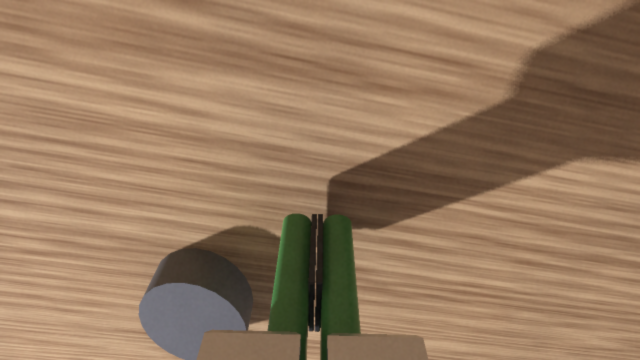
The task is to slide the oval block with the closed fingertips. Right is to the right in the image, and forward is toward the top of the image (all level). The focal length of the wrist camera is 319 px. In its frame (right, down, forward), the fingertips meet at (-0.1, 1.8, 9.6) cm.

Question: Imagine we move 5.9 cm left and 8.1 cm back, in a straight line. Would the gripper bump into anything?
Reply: Yes.
